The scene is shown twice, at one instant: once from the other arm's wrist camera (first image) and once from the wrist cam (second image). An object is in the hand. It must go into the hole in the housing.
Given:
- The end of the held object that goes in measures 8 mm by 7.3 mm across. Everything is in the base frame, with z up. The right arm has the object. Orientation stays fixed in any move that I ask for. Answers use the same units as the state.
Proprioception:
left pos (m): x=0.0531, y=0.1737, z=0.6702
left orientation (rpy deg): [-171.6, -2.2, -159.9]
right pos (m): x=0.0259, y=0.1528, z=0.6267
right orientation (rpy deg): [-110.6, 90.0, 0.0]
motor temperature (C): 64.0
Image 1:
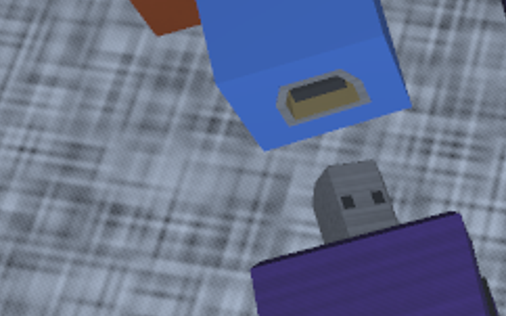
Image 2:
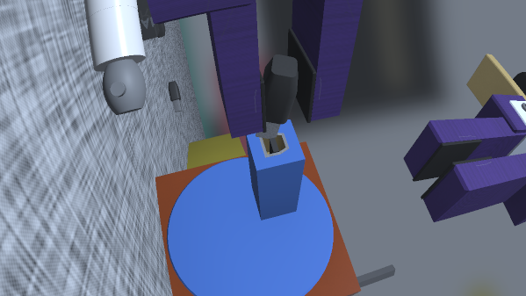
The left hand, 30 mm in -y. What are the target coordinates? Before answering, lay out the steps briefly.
Now at x=0.0531, y=0.1737, z=0.6702
Move by x=0.0000, y=-0.0300, z=0.0000
x: 0.0531 + 0.0000 = 0.0531
y: 0.1737 - 0.0300 = 0.1437
z: 0.6702 + 0.0000 = 0.6702
So: x=0.0531, y=0.1437, z=0.6702
